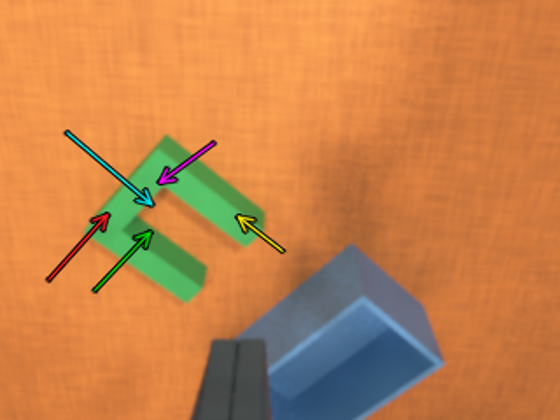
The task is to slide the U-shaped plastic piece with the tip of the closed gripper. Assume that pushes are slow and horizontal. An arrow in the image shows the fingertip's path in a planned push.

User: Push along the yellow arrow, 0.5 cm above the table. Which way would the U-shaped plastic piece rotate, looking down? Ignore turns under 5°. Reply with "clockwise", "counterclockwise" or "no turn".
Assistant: counterclockwise
